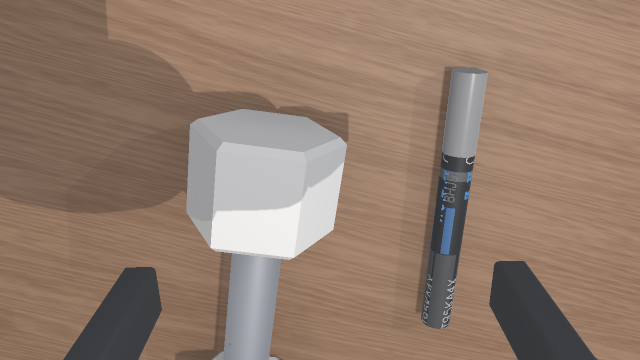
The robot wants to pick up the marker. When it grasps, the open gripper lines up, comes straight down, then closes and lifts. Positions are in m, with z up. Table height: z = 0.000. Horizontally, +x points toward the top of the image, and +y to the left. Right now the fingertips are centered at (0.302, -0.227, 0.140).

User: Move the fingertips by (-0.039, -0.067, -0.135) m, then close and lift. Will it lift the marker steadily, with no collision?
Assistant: Yes.

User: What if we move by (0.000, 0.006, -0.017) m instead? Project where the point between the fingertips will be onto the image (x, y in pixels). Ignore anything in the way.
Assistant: (301, 251)

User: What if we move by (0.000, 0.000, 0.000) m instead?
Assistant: (324, 285)
